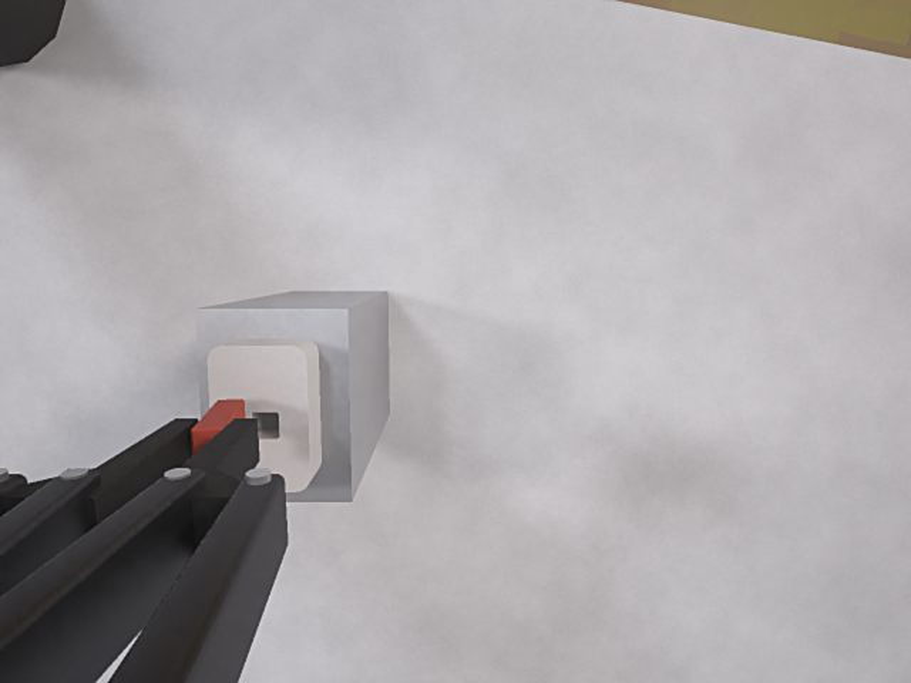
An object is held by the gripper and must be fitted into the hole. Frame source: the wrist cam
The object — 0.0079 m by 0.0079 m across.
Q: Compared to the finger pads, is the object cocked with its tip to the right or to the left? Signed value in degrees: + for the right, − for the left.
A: -10
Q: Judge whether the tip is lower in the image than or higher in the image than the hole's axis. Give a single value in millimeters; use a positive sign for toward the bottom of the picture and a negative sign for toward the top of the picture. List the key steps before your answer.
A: Tip at (231, 412), hole at (265, 425)
Gap along the axis ≈ 5.7 mm
Pushed straight in, it lands at (238, 407)
Its miss has a component of 18.5 px toward the top of the picture
Scale that way ≈ 3.22 px/mm
Offset = 18.5 / 3.22 = 5.7 mm
Answer: -5.7
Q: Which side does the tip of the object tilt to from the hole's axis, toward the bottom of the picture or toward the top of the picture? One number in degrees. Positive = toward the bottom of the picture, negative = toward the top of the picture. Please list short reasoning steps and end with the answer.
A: Tip at (231, 412)
20 mm back along its center line: (218, 430)
If it were straight, that would be at (204, 430)
The difference has a component of 0.6 px toward the bottom of the picture
At about 3.71 px/mm, that's 0.6 / 3.71 = 0.2 mm
Its back end leans asin(0.2 / 20) = 1° that way, so its tip points toward the top of the picture
Answer: -1
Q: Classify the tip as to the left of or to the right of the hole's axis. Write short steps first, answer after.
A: Tip at (231, 412), hole at (265, 425)
Gap along the axis ≈ 5.7 mm
Pushed straight in, it lands at (238, 407)
Its miss has a component of 26.3 px to the left
Scale that way ≈ 3.29 px/mm
Offset = 26.3 / 3.29 = 8.0 mm
Answer: left
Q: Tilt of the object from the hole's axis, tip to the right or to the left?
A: left
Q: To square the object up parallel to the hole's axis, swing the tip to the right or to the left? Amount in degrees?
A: 10° right
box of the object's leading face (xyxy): [218, 400, 244, 423]
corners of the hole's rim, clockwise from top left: (251, 412), (278, 412), (279, 439), (252, 439)
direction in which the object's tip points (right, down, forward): [-0.17, -0.13, 0.98]
